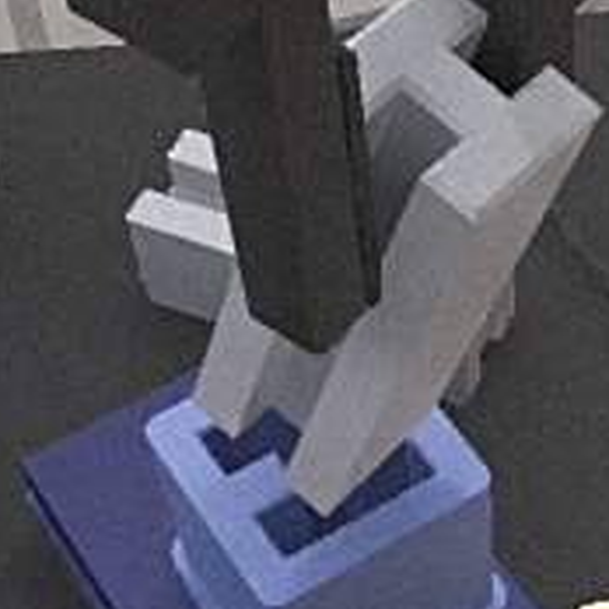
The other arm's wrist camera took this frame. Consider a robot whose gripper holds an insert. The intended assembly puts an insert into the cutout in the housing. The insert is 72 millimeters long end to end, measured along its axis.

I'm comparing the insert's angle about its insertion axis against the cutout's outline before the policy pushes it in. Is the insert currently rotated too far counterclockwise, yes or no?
Yes.
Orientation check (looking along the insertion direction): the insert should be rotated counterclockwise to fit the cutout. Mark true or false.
False
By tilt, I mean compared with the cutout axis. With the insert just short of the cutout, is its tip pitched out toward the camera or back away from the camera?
Back away from the camera
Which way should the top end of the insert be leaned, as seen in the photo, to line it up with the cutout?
Left
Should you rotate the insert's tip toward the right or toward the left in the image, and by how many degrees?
Toward the right, 18°
